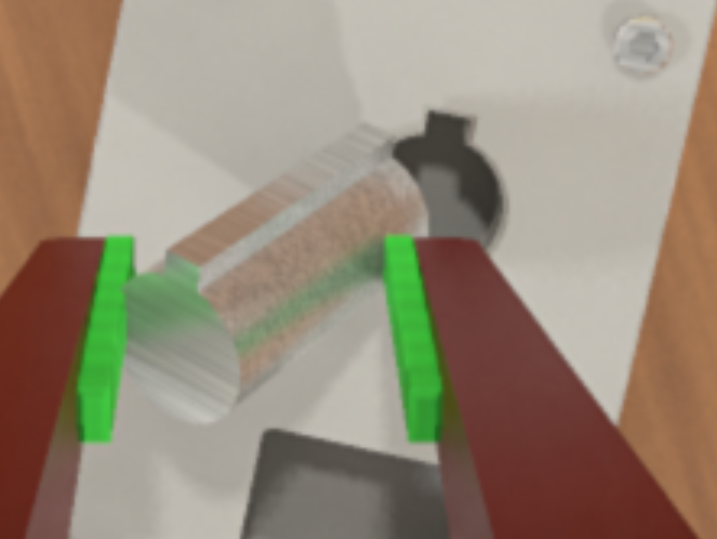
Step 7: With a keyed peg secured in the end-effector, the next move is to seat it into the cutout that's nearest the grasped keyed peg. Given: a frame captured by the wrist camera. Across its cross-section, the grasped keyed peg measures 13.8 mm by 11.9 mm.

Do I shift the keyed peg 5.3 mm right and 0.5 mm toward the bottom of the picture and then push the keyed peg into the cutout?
No. Tilt the keyed peg's back end 32° right and 12° toward the top of the picture, pivoting on its tip. Then make that move, and slide it straight in.
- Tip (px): (367, 209)
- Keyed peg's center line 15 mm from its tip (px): (264, 284)
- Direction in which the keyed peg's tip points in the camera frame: [0.59, -0.28, 0.76]

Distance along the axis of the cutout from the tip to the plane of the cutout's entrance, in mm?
Can't tell exactly from nearly end-on: about 0 to 12 mm. A look from the side would help.
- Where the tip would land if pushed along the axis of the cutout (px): (368, 199)
